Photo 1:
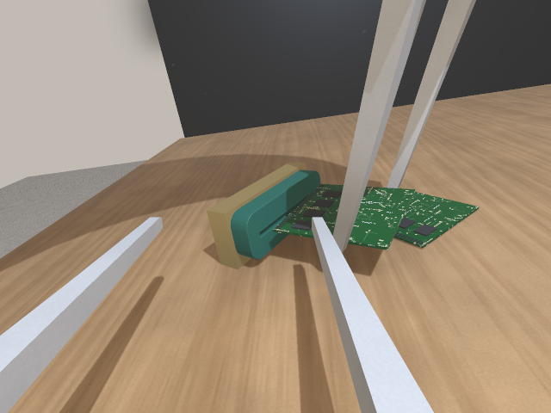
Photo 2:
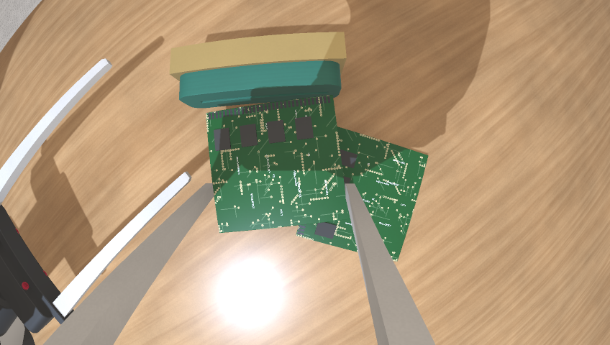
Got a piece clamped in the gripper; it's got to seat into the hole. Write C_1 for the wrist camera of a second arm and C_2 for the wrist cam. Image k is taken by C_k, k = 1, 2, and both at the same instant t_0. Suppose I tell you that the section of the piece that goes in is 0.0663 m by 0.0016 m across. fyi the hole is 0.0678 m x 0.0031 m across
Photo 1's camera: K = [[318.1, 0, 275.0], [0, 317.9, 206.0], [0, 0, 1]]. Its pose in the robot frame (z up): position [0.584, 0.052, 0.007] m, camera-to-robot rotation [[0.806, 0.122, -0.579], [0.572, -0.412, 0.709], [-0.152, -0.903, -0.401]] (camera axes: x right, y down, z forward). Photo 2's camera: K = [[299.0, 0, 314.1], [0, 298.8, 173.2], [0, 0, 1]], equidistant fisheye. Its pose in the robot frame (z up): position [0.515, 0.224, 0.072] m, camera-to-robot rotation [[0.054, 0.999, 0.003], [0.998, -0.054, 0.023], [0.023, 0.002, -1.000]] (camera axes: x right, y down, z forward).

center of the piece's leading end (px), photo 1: [299, 205]
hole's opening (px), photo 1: [292, 210]
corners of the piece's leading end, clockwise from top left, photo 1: [273, 228], [320, 184], [320, 186], [274, 230]
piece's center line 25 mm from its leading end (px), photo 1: [336, 208]
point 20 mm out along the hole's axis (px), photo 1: [319, 214]
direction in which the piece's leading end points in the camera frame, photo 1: [-0.84, -0.09, 0.53]
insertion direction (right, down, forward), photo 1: [-0.81, -0.12, 0.58]
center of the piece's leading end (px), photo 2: [267, 103]
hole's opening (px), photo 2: [262, 96]
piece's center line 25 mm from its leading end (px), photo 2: [272, 151]
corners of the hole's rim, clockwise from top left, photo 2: [200, 101], [328, 91], [327, 93], [202, 102]
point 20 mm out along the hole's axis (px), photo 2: [264, 134]
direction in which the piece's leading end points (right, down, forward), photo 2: [-0.12, -0.99, 0.00]
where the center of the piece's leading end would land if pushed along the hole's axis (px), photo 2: [267, 94]
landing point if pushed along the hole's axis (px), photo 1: [293, 204]
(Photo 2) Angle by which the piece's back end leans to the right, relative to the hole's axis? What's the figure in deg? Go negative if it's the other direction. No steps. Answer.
3.8
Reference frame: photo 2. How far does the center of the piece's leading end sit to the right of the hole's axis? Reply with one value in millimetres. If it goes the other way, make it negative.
2.4
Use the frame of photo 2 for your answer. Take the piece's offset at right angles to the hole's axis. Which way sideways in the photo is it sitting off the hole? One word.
right
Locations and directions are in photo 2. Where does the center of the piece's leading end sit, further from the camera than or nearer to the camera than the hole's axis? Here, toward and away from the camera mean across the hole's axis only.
nearer
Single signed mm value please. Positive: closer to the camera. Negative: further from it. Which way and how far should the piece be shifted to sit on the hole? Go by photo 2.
-3.4
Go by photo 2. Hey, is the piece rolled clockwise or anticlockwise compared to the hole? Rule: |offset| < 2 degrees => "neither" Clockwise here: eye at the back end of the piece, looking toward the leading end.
neither
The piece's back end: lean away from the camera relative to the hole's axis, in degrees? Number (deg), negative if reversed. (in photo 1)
3.3
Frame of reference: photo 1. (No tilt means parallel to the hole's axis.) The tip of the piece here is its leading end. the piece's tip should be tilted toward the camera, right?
no
